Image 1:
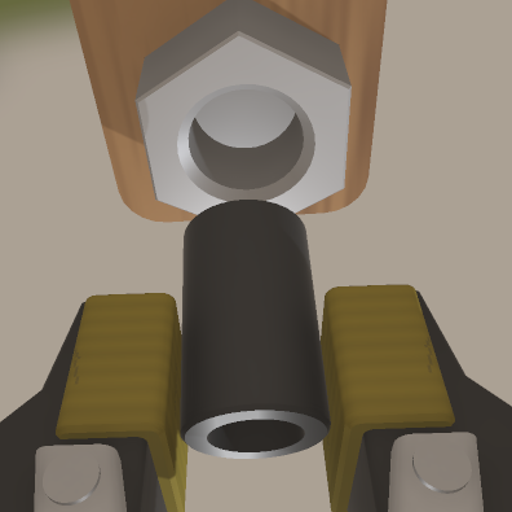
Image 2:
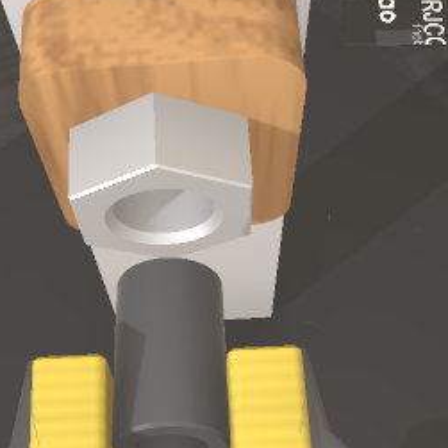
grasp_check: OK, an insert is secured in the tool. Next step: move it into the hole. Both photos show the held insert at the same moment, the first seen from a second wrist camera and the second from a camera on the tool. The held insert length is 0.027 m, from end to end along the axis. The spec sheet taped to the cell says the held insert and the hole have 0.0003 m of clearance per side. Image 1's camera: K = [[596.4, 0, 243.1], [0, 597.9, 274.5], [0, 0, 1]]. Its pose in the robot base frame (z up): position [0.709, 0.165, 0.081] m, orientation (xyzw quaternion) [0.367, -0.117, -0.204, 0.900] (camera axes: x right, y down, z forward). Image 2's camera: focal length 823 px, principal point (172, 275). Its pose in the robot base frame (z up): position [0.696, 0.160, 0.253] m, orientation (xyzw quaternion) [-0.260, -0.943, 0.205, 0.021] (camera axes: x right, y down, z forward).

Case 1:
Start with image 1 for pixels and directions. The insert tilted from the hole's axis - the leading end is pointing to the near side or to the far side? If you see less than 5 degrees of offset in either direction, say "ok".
Near side
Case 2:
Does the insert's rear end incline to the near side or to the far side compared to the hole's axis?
Far side
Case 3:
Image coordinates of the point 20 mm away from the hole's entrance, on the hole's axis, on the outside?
(249, 239)
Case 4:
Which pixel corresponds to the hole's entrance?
(246, 148)
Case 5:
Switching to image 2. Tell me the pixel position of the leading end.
(169, 288)
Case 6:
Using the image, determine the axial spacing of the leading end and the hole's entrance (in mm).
14.8 mm
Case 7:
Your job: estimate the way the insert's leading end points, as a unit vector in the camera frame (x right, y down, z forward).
[-0.01, -0.82, 0.57]
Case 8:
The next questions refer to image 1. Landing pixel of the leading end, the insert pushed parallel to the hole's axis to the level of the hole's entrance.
(243, 175)
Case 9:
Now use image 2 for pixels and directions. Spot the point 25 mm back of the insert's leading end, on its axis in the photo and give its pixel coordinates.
(170, 437)
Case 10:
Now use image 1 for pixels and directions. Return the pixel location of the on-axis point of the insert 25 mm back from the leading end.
(255, 420)
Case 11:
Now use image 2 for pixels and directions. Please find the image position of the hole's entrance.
(164, 218)
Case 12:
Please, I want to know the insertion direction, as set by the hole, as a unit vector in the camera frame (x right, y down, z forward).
[-0.04, -0.92, 0.40]
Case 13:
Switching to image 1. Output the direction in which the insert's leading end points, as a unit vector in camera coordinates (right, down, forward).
[-0.04, -0.83, 0.56]
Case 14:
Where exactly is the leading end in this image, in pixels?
(245, 240)
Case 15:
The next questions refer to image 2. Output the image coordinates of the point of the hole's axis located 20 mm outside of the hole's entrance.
(168, 329)
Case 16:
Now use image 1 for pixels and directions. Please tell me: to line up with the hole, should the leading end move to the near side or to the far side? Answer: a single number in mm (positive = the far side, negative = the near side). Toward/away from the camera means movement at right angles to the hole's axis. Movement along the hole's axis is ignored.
-4.7
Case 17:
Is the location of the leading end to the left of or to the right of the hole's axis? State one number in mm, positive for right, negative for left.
-0.6
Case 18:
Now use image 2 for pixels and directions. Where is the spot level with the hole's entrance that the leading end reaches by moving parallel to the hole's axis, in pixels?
(166, 205)
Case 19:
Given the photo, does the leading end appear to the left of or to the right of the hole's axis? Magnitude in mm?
Right, 0.5 mm
